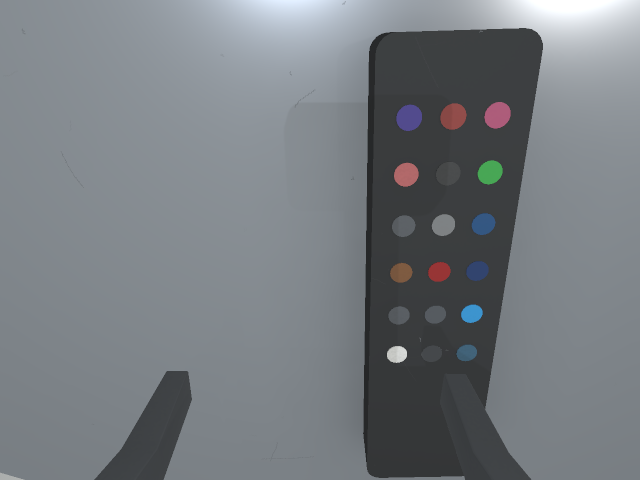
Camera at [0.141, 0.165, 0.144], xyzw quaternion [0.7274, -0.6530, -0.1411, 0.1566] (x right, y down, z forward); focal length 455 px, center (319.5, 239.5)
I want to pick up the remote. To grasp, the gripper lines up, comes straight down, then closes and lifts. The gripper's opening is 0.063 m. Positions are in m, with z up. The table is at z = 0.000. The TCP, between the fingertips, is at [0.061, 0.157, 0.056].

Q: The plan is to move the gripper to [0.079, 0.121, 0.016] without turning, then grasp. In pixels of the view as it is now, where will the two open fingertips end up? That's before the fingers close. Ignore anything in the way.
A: [336, 261] and [536, 263]

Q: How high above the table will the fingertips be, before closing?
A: 0.016 m

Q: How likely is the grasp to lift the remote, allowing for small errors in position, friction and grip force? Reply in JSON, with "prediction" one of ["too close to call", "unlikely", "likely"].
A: {"prediction": "too close to call"}

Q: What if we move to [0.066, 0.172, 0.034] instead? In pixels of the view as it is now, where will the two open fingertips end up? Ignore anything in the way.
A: [156, 314] and [376, 316]

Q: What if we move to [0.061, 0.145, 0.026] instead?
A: [255, 321] and [457, 323]
